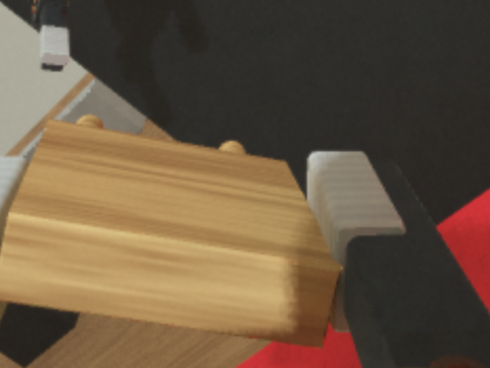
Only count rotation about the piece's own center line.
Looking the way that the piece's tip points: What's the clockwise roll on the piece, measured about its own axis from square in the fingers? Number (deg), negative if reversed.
13

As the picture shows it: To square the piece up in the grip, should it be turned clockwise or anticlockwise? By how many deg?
anticlockwise, 13 degrees

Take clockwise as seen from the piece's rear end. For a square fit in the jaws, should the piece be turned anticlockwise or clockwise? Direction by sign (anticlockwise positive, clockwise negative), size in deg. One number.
13

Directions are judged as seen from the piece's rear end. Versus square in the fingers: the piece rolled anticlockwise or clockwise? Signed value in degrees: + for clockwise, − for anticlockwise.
13
